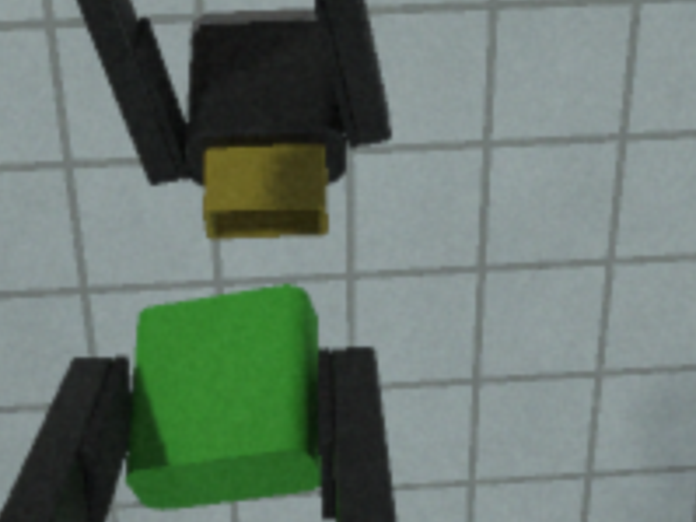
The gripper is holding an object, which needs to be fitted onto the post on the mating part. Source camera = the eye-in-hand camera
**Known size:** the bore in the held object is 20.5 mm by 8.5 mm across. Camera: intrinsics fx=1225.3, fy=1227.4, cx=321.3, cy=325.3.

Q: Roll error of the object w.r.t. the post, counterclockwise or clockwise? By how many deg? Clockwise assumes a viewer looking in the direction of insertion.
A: counterclockwise, 11.8 deg
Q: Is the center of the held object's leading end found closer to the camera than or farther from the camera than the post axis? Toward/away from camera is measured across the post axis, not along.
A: closer
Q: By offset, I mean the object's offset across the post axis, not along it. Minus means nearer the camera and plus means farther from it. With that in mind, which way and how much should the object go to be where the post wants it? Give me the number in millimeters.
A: +15.2 mm
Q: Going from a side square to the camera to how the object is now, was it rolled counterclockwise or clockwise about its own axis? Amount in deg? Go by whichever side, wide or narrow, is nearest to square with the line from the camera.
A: counterclockwise, 17.8 deg
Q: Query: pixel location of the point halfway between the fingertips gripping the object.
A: [225, 386]
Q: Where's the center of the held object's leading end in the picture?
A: [228, 317]
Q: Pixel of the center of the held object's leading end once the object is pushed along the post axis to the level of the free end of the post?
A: [232, 153]
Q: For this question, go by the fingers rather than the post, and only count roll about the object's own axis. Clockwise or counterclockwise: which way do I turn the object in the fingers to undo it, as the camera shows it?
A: clockwise
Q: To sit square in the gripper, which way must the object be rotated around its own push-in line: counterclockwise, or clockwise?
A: It must be rotated clockwise, by 11.8 degrees.
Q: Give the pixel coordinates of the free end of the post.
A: [266, 223]
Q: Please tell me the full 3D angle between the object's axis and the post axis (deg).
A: 0.5 deg
